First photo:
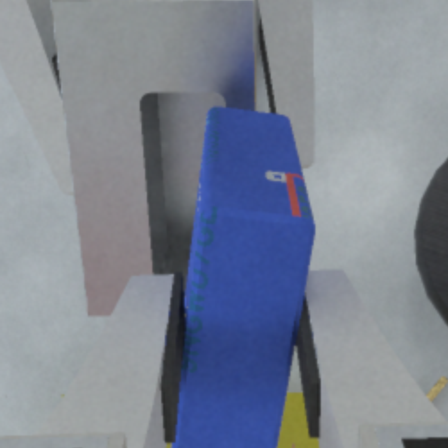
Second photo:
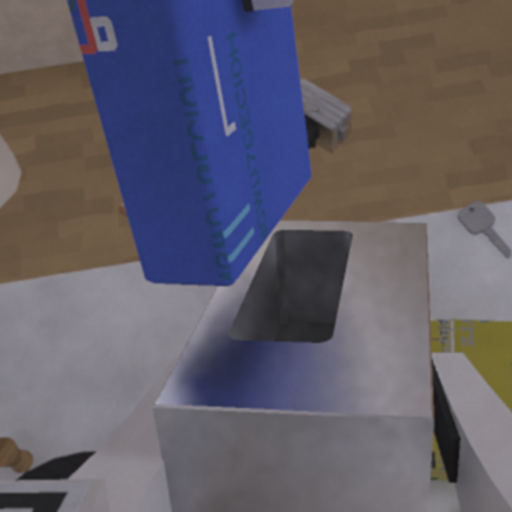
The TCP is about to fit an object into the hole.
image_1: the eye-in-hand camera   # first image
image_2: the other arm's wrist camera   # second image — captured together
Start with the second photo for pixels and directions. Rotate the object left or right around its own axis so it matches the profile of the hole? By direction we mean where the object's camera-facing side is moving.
Right
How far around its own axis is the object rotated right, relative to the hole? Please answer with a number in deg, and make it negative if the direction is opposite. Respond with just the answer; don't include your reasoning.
-9
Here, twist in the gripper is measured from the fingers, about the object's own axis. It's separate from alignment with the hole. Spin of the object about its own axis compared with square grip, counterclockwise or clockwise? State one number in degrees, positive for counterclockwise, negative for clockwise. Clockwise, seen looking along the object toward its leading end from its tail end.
-9
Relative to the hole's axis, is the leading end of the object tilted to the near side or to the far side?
Far side
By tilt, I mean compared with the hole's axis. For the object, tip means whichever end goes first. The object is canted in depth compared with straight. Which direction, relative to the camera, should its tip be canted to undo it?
Toward the camera
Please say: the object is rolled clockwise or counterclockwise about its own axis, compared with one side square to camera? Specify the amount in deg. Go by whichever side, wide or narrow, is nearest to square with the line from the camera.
25° clockwise
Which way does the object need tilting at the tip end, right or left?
Left
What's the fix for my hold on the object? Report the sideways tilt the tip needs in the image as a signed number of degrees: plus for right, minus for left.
-5°
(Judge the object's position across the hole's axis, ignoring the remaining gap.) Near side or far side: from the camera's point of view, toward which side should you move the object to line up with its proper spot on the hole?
Near side
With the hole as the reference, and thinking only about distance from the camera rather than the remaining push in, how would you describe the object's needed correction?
Closer to the camera
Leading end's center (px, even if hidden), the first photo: (234, 220)
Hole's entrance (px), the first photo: (187, 200)
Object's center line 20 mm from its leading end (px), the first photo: (236, 271)
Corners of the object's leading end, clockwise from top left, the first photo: (212, 109), (286, 118), (254, 320), (187, 312)
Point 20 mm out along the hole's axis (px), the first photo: (173, 252)
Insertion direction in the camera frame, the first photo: [0.05, -0.46, 0.89]
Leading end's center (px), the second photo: (238, 225)
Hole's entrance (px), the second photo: (298, 277)
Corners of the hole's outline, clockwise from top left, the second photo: (274, 229), (353, 230), (331, 343), (225, 339)
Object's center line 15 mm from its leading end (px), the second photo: (220, 126)
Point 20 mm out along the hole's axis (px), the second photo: (292, 149)
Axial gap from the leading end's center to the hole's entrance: 9 mm
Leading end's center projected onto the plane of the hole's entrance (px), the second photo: (243, 276)
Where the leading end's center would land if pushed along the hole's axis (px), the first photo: (237, 198)
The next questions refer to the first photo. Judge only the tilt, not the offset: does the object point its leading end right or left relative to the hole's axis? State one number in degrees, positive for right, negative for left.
-3
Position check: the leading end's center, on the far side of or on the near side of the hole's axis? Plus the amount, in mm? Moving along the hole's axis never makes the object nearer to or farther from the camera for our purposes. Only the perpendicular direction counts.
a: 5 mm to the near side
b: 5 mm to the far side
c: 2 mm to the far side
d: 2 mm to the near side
d
